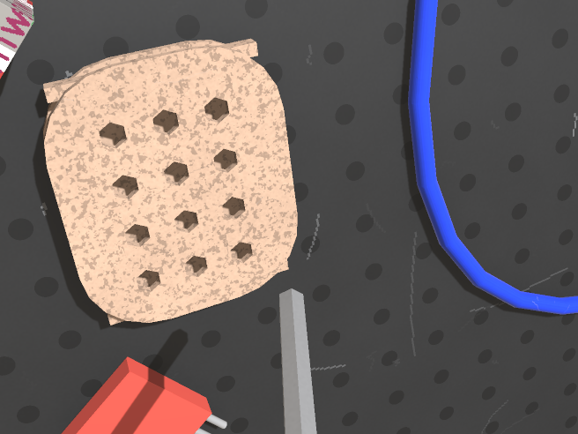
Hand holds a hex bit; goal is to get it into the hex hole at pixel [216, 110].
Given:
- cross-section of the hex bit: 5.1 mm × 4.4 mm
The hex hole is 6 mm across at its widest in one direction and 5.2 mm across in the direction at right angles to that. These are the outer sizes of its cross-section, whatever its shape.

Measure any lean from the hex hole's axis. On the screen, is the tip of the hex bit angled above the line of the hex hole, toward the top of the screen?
Yes

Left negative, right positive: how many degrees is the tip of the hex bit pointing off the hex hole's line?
19°

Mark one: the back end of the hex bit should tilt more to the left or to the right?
right

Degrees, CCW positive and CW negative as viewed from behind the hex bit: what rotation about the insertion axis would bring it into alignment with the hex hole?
8°

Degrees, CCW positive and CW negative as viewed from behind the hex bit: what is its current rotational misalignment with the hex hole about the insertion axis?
-8°

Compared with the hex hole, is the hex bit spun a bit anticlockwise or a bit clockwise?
clockwise

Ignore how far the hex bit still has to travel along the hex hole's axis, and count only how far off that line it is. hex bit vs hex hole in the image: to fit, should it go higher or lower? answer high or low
high

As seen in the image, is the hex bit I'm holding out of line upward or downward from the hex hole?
downward

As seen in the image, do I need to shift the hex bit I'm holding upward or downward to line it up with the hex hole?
upward

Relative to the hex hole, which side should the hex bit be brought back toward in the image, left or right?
Left

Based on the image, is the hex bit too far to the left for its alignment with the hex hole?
No

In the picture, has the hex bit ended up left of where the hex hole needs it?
No
